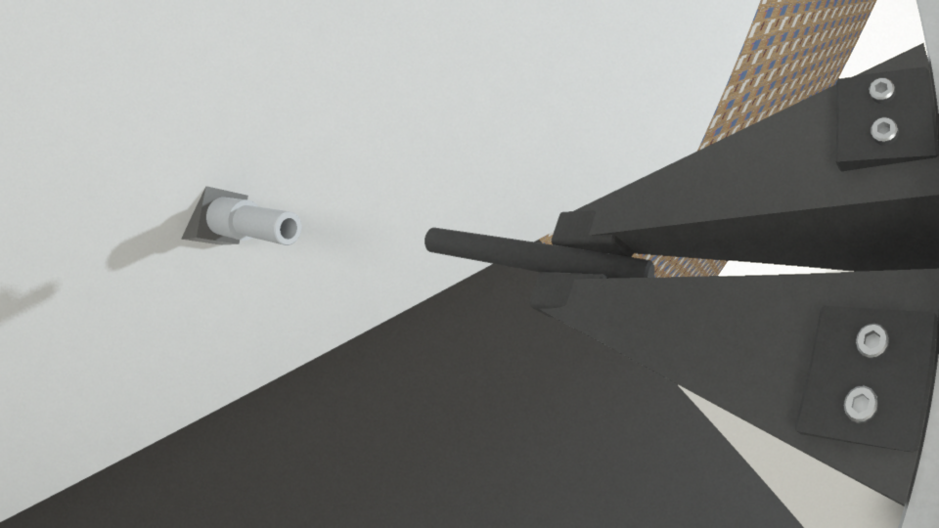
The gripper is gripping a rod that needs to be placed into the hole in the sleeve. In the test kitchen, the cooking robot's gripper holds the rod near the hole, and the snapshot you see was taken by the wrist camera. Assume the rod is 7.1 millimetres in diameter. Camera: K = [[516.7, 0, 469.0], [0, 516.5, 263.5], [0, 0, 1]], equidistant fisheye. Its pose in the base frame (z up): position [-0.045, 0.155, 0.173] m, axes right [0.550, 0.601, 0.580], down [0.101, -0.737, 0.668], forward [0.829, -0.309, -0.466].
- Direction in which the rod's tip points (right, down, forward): [-0.81, -0.15, 0.57]
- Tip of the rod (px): (430, 239)
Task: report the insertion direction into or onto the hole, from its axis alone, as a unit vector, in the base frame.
[0.00, -0.55, -0.84]
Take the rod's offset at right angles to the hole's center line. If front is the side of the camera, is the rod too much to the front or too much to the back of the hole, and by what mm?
Too much to the back, 7.0 mm.
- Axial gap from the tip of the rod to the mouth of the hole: 58.1 mm
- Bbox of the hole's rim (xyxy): [279, 217, 297, 239]
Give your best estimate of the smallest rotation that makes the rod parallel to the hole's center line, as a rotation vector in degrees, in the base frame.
[0, 1, -1]
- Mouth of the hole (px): (288, 228)
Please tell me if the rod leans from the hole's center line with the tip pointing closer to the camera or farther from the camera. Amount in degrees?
1.0° farther
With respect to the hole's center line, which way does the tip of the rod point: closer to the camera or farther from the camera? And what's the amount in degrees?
1.0° farther
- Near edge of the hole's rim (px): (280, 227)
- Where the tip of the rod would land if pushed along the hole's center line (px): (306, 218)
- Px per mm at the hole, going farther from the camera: 2.3
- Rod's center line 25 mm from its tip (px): (506, 251)
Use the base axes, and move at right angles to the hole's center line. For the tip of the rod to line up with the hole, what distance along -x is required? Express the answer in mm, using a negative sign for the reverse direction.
6.9
